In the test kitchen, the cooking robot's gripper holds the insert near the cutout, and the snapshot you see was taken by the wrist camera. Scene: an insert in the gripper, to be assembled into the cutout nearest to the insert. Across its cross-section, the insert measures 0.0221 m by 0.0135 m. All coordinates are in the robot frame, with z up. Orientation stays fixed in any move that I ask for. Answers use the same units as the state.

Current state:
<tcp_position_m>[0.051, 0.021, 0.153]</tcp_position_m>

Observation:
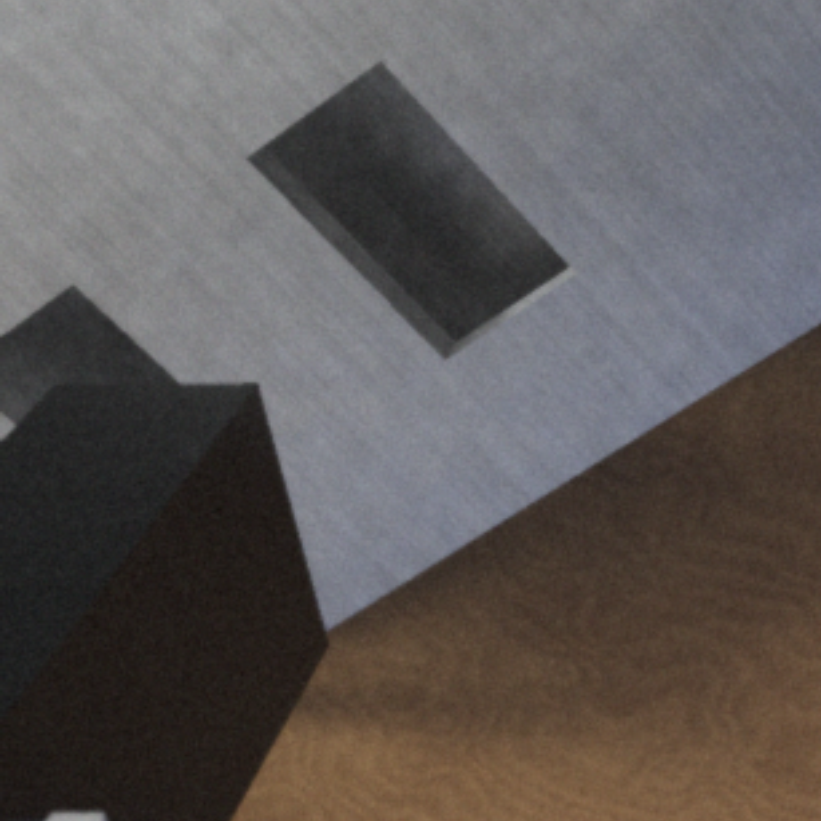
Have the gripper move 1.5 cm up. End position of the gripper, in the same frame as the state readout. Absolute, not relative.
[0.051, 0.021, 0.168]
